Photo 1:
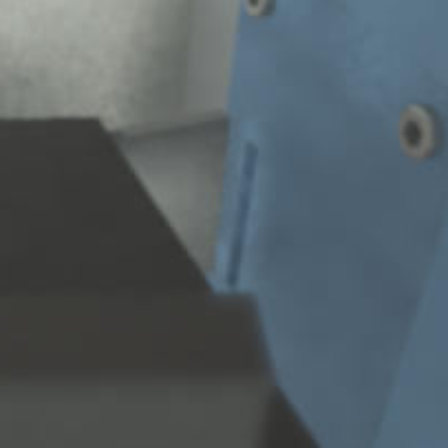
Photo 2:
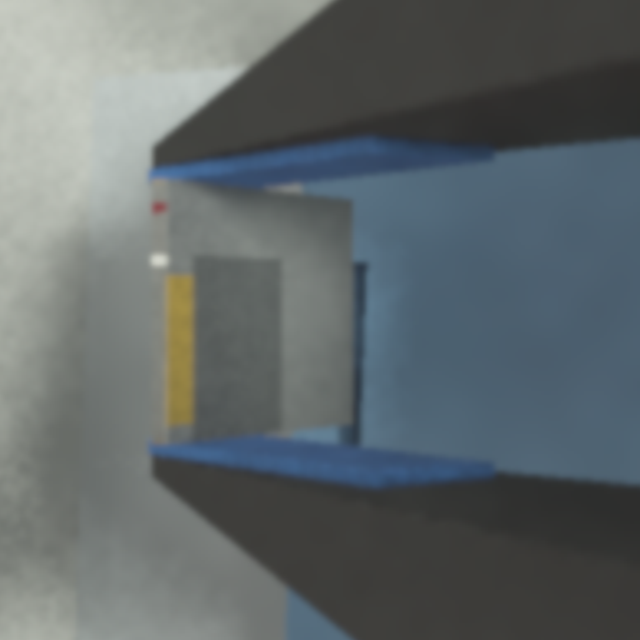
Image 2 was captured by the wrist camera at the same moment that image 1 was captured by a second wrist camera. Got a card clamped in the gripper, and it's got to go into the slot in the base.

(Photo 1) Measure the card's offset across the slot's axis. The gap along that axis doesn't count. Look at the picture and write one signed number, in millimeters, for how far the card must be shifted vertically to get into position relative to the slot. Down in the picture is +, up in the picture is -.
+4.0 mm

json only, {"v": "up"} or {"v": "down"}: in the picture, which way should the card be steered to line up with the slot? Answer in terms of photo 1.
{"v": "down"}

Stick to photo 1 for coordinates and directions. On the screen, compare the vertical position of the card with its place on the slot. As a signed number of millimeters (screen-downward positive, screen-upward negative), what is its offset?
-4.0 mm

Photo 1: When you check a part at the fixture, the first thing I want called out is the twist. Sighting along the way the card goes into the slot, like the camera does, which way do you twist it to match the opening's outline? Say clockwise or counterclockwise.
clockwise

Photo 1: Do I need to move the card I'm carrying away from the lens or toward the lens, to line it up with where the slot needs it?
I need to move it away from the lens.
